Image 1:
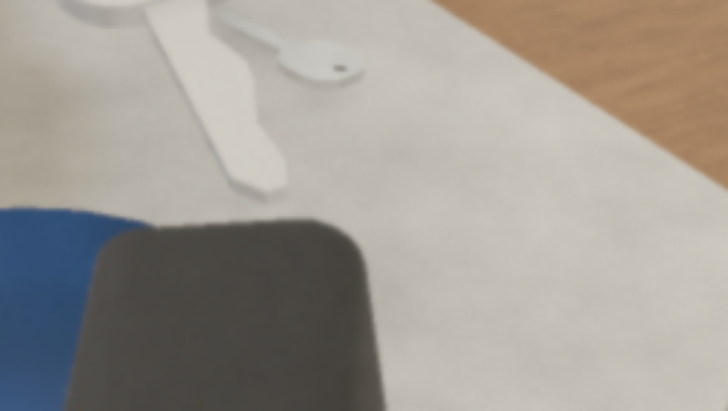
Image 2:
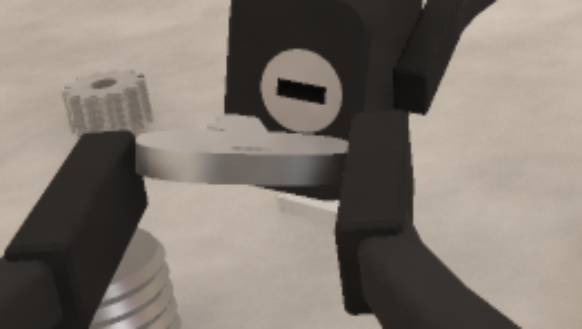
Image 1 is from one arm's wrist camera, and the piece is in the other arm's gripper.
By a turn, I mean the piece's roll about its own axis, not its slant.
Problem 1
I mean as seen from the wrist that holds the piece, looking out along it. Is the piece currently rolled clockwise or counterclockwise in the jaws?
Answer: clockwise
